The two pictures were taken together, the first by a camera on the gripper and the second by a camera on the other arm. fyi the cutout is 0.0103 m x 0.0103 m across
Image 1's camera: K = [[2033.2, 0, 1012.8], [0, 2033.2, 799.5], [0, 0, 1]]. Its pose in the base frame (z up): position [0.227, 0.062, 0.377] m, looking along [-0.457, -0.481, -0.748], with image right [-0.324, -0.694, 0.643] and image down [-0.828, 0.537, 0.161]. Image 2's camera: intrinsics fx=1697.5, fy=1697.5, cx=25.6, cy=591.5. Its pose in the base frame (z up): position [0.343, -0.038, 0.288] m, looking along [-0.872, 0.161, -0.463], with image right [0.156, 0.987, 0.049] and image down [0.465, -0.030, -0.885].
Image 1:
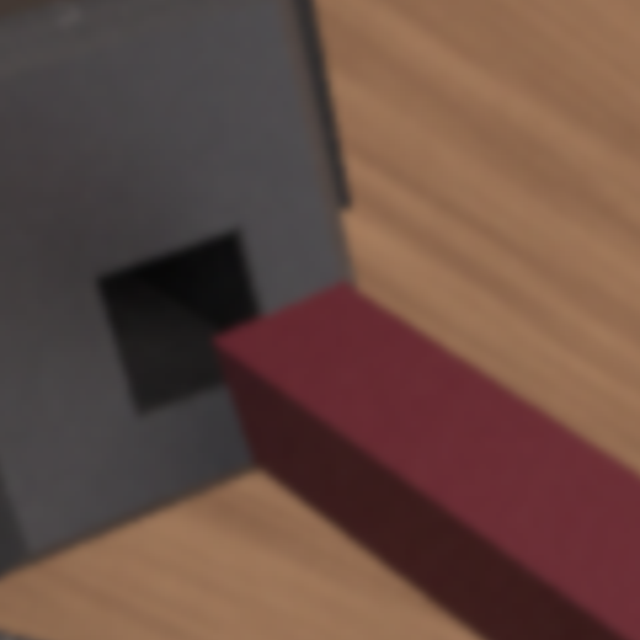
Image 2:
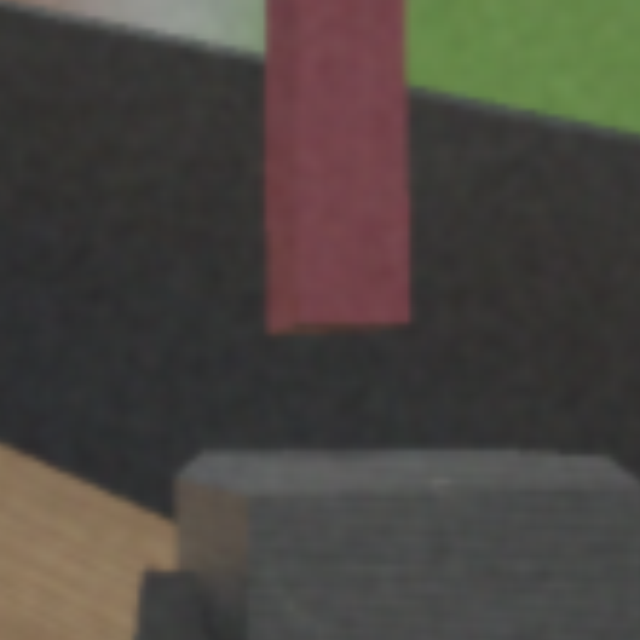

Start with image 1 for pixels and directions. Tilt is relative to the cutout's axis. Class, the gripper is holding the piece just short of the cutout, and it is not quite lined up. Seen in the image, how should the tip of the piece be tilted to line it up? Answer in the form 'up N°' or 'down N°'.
down 2°

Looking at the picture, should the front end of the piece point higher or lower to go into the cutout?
lower

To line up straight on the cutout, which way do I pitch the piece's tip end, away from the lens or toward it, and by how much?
Away from the lens, 2°

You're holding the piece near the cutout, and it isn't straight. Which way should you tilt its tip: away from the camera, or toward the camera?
away
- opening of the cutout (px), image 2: [354, 453]
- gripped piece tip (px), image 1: [298, 373]

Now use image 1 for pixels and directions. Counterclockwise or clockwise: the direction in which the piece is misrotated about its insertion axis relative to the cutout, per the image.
counterclockwise

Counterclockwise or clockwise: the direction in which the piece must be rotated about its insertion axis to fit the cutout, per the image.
clockwise
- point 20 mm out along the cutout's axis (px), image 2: [356, 226]

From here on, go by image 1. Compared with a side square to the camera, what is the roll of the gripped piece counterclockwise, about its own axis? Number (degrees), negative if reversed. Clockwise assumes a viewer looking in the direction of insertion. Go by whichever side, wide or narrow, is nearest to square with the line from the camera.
-33
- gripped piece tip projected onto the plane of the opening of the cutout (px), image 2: [335, 453]
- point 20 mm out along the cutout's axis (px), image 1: [348, 429]

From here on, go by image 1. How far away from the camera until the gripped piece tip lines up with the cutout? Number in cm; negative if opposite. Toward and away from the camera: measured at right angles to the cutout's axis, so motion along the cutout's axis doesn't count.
-0.12
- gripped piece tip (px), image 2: [336, 327]
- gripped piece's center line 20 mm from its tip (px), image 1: [475, 499]
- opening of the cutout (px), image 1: [189, 324]
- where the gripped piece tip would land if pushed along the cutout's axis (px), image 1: [213, 318]
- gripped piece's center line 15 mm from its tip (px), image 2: [334, 157]
